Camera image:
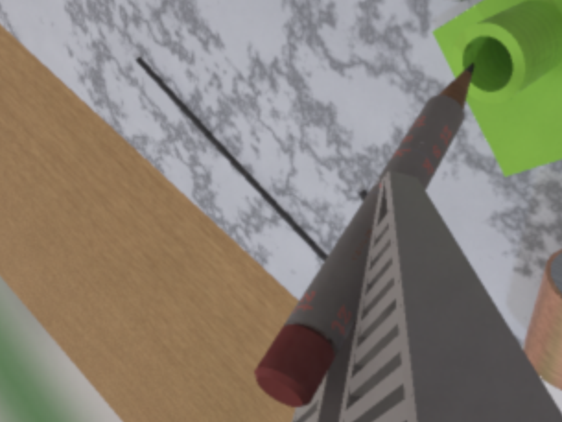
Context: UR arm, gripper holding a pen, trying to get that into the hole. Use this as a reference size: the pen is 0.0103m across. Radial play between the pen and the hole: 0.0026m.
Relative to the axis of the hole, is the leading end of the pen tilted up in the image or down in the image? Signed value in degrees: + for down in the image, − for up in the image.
-17
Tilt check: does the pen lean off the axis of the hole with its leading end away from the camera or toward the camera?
away
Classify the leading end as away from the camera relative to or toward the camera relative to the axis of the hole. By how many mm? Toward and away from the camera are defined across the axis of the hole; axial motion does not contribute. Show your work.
Leading end at (472, 64), hole at (486, 64)
Gap along the axis ≈ 0.3 mm
Pushed straight in, it lands at (473, 64)
Its miss has a component of 11.9 px away from the camera
Scale that way ≈ 3.11 px/mm
Offset = 11.9 / 3.11 = 3.8 mm
=> away, 3.8 mm
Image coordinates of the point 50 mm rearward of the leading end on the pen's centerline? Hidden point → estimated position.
(403, 181)
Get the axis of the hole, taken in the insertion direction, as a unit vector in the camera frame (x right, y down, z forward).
[0.61, -0.43, 0.66]
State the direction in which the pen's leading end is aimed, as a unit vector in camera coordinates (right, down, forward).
[0.39, -0.65, 0.65]
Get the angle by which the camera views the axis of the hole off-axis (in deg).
34 deg
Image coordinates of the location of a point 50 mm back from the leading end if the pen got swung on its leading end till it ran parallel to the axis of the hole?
(353, 130)
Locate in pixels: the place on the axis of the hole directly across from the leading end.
(486, 64)
